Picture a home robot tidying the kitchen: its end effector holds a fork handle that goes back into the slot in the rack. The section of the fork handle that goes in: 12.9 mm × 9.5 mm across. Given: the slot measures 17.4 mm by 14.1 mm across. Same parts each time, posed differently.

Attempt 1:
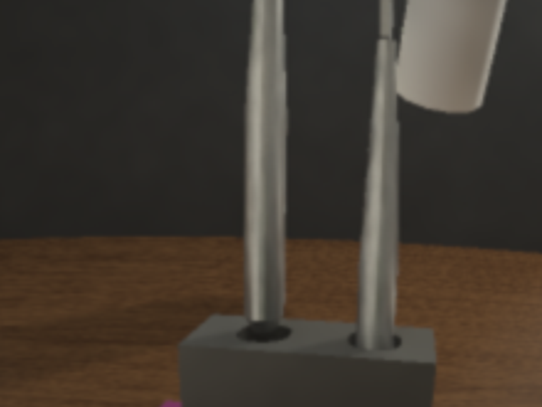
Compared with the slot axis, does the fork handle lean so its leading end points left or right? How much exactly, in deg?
0°
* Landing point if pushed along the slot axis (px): (264, 332)

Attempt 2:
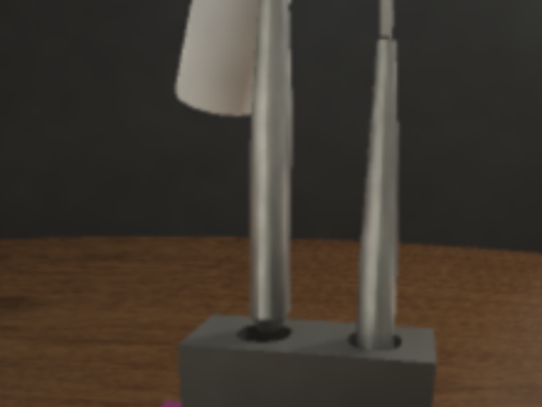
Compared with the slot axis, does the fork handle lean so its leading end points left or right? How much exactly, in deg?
0°
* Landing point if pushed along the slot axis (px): (269, 331)

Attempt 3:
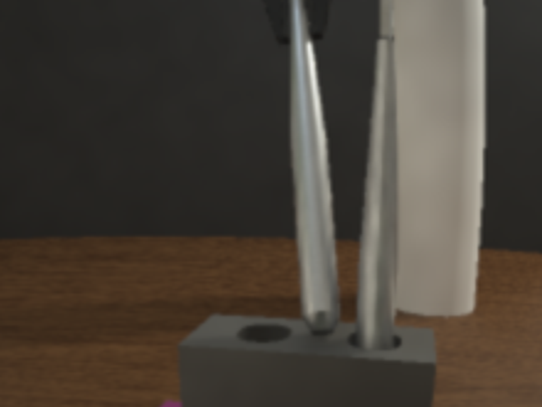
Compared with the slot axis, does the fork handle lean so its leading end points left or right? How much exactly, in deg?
Right, 4°
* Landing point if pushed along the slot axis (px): (322, 339)
